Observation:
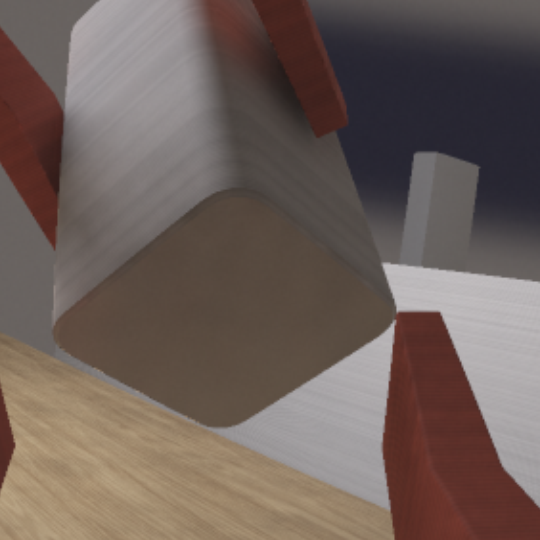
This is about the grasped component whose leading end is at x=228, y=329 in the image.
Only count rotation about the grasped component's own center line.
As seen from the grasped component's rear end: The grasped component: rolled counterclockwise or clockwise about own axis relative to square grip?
Clockwise

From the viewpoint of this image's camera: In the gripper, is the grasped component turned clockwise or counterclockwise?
Counterclockwise
